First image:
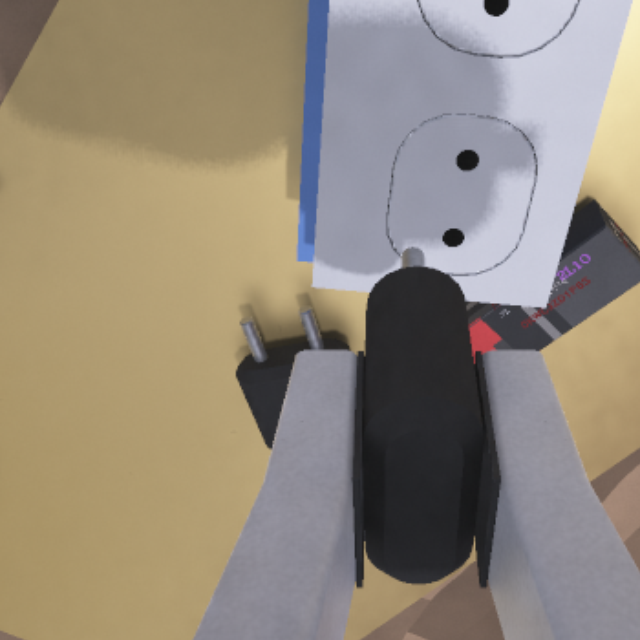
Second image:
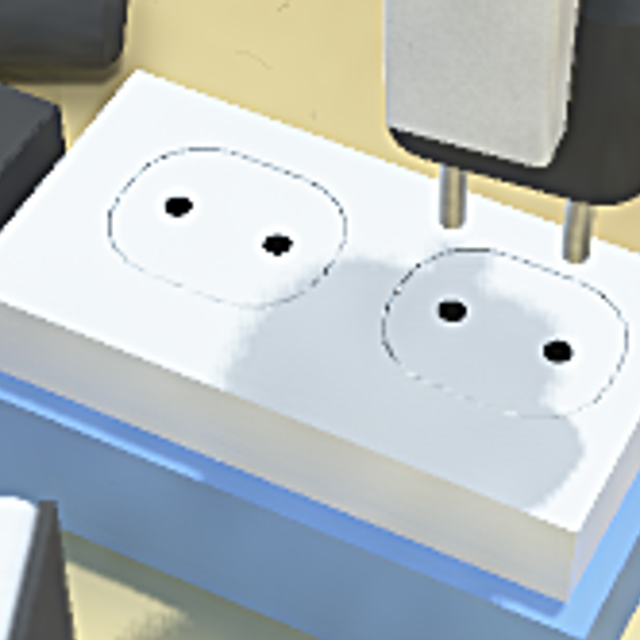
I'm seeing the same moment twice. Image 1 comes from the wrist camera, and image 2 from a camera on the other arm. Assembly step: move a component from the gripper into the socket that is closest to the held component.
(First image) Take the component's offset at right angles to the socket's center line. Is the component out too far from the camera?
Yes
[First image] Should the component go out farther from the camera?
No
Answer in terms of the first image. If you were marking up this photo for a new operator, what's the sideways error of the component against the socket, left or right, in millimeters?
Left, 12 mm
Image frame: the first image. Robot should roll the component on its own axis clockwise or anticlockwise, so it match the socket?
clockwise
